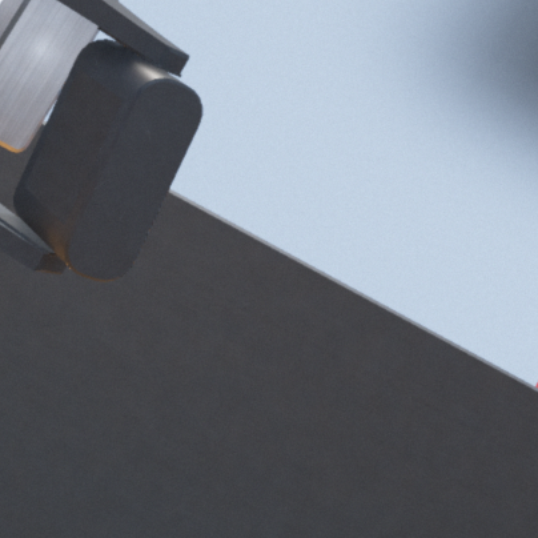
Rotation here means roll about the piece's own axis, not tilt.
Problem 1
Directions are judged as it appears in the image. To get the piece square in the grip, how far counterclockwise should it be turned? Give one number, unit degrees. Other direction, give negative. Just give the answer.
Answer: -4.8
